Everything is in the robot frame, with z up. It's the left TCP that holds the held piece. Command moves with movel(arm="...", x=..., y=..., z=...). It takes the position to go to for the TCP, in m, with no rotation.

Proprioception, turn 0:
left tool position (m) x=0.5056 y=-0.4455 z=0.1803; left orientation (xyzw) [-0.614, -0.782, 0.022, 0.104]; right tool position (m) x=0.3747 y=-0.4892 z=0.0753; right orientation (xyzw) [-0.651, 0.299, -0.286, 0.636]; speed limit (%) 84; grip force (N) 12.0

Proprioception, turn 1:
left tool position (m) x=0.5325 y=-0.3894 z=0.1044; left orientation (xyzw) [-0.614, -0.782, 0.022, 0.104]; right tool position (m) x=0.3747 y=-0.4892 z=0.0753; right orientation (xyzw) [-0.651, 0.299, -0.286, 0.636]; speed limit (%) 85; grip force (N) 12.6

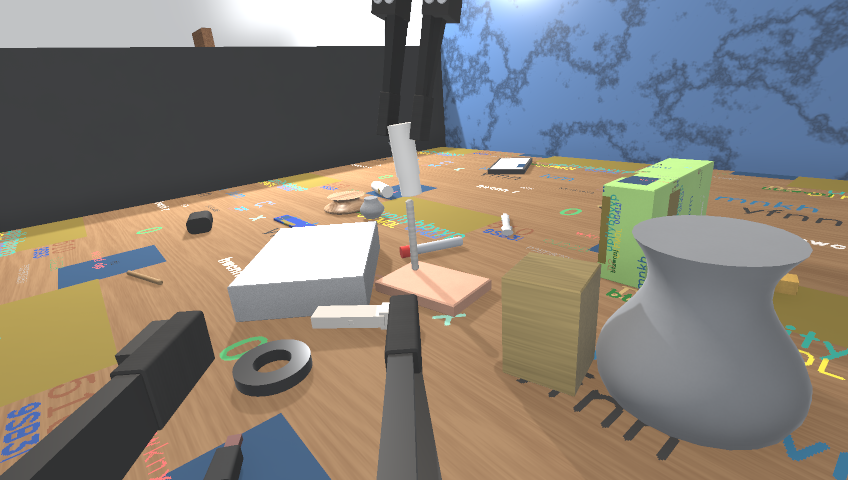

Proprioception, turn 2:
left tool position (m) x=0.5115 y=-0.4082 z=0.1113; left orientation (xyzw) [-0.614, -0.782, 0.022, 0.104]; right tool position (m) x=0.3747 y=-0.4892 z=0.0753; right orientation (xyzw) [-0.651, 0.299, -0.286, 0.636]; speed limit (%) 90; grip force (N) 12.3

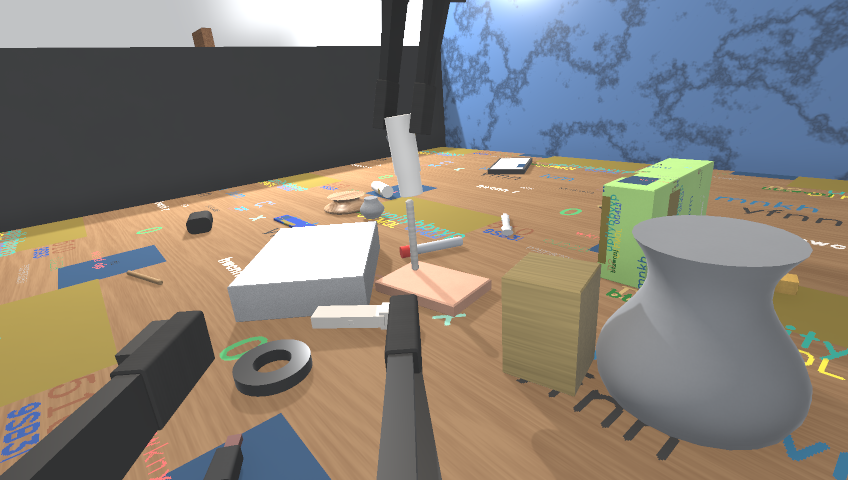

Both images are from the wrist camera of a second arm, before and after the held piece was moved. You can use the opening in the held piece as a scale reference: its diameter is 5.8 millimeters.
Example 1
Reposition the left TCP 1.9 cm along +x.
movel(arm="left", x=0.5305, y=-0.4082, z=0.1113)
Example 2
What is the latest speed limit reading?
90%
